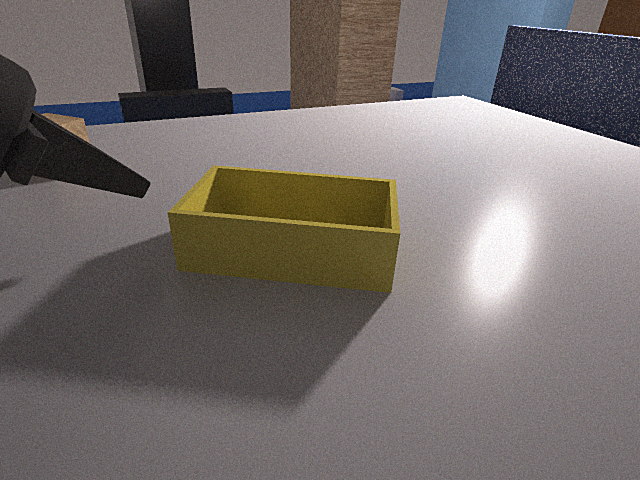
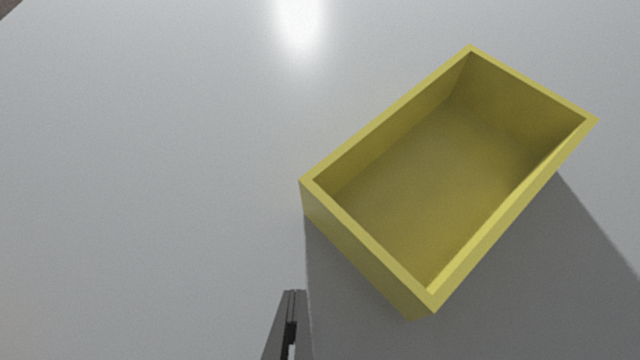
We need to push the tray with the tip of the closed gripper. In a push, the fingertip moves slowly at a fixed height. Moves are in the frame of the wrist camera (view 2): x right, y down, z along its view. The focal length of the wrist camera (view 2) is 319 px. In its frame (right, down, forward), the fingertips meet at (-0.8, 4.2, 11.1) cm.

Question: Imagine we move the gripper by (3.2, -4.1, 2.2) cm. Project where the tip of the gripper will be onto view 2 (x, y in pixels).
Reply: (376, 180)

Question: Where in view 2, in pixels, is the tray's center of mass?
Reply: (438, 173)

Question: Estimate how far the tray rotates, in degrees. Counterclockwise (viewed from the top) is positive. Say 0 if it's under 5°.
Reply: -9

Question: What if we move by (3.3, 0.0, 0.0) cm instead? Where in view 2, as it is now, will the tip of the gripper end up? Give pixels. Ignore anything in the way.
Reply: (390, 299)

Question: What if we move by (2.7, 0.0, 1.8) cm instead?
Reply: (366, 282)
